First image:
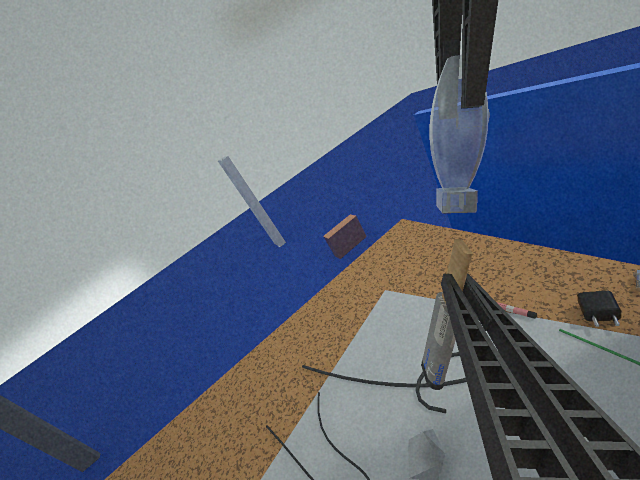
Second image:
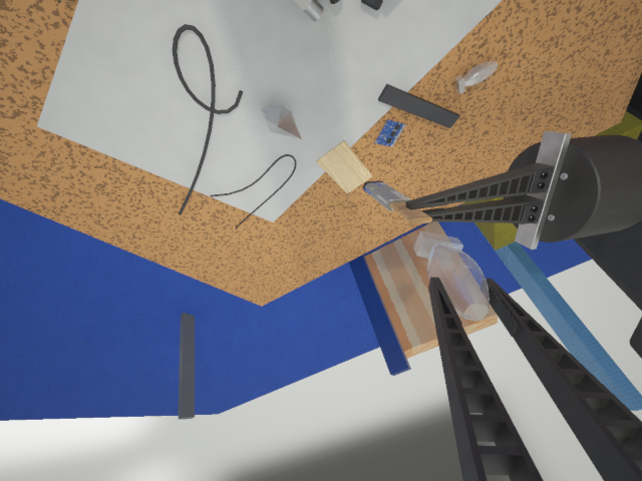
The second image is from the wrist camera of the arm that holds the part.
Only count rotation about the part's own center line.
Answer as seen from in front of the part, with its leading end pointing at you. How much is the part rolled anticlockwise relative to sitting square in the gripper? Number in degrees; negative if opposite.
12

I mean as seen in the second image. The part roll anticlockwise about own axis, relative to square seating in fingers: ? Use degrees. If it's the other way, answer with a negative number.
-12

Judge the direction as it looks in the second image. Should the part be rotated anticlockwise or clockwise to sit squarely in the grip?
anticlockwise
